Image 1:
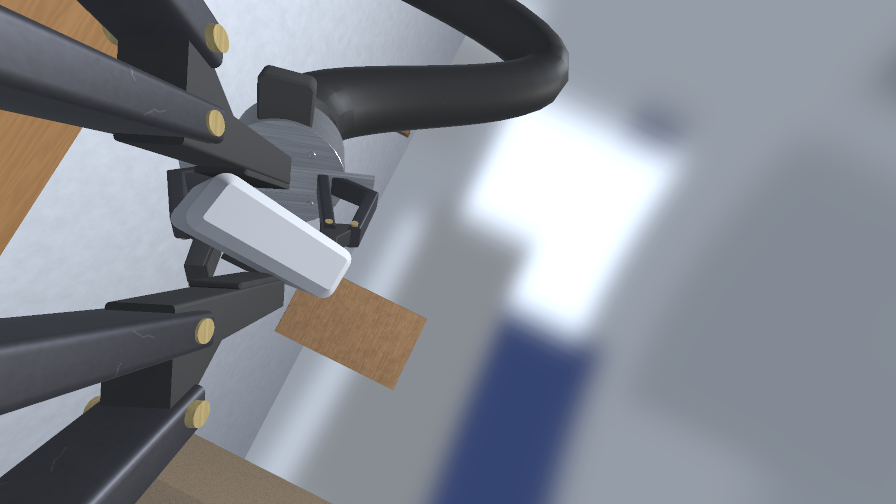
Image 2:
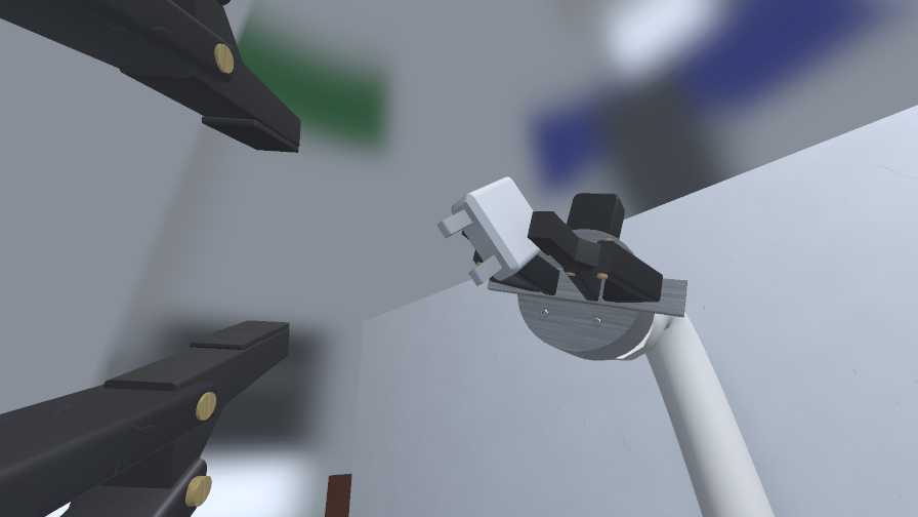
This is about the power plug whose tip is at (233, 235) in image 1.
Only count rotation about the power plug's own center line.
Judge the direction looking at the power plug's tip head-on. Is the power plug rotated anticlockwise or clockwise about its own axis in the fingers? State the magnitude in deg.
anticlockwise, 30°

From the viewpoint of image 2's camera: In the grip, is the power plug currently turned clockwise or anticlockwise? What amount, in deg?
anticlockwise, 30°

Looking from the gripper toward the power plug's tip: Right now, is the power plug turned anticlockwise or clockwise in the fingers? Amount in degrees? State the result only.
clockwise, 30°

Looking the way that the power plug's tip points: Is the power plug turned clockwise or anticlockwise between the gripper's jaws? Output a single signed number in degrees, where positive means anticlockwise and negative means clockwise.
-30
